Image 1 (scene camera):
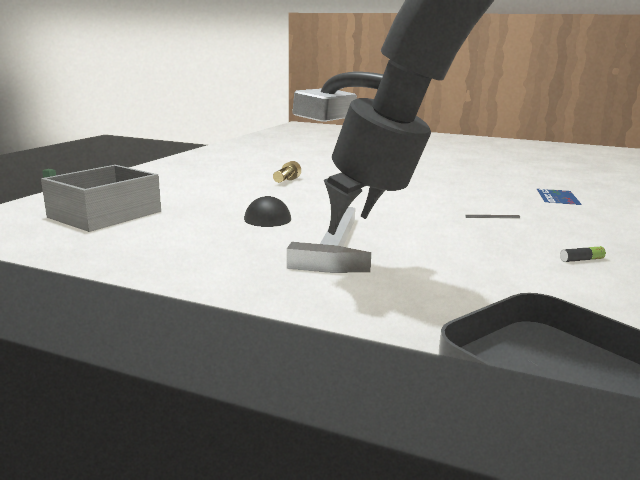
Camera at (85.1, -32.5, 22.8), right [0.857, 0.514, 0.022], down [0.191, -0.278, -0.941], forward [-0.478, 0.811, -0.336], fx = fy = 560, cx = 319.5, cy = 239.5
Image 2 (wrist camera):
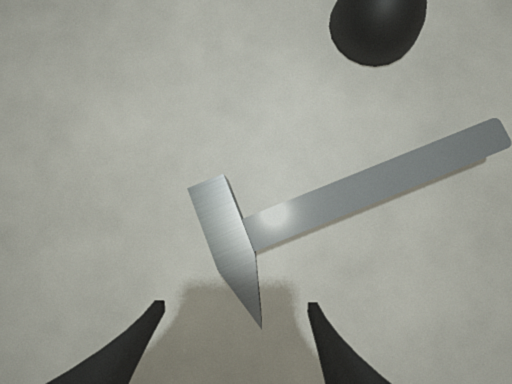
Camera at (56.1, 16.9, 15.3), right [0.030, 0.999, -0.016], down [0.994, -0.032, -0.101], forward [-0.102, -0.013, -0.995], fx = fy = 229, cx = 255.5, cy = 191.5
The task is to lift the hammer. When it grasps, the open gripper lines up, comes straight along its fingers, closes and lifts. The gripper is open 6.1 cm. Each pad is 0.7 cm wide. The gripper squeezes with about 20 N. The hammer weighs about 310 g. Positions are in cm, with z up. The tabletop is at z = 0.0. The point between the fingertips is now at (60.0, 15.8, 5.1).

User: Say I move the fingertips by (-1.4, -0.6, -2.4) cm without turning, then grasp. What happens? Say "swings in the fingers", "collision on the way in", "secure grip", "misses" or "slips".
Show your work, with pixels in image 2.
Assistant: Open fingertips: (173, 260) and (286, 261)
Their height above the table: 2.7 cm
Way in: clear.
Between the pads: nothing. They close 0.3 cm short of it.
Answer: misses
